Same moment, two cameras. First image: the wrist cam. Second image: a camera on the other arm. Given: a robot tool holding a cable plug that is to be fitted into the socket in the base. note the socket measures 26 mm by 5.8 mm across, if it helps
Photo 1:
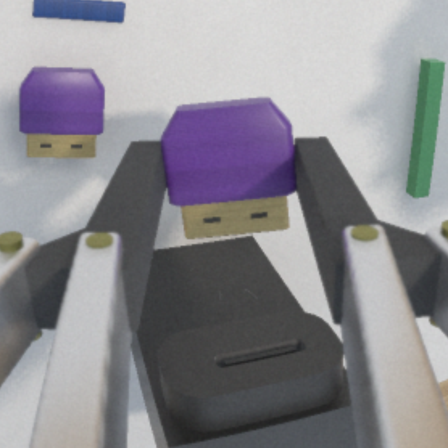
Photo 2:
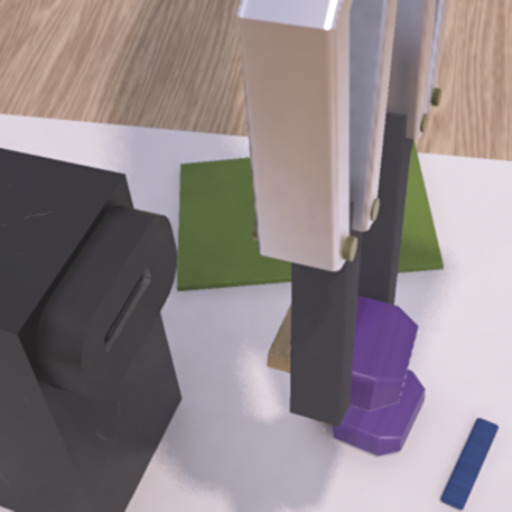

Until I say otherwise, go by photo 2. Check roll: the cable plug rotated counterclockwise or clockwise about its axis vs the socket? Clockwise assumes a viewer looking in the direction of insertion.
clockwise

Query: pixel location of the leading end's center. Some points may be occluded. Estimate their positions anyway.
[281, 328]

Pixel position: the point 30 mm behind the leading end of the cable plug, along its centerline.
[401, 361]

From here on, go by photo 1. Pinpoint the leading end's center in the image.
[237, 230]

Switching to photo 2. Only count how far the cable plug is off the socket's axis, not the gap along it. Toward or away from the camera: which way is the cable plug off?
Away from the camera

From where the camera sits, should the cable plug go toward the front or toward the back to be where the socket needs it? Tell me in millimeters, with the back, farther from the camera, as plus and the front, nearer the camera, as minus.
-2.8 mm

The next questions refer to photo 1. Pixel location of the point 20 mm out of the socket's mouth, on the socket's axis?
[259, 294]

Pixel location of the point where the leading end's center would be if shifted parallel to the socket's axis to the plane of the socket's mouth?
[242, 357]

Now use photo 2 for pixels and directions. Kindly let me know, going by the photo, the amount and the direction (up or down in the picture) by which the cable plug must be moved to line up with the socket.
Down, 4.8 mm

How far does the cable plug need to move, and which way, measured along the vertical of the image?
4.8 mm toward the bottom

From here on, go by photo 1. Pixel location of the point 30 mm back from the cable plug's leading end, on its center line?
[224, 111]

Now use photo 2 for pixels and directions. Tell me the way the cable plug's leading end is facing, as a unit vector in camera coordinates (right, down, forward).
[-0.94, -0.23, 0.24]

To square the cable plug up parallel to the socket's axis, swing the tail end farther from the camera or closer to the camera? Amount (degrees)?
closer, 7 deg

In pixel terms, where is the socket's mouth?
[128, 308]

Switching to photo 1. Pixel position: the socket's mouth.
[260, 353]

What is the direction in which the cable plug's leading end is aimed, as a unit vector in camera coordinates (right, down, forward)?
[0.08, 0.98, 0.19]

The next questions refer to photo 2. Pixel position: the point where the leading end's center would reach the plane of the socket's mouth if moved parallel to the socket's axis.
[137, 291]

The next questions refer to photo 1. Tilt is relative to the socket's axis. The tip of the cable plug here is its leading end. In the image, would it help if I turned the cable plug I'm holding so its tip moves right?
No

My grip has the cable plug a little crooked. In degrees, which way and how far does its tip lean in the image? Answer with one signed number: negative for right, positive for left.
-5°

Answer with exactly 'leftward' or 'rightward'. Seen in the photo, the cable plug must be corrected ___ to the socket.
rightward

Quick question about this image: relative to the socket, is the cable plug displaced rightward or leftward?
It's displaced leftward.

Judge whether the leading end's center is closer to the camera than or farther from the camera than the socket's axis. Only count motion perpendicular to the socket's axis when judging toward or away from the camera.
closer

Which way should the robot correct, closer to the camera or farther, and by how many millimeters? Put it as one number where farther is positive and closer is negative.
+1.9 mm
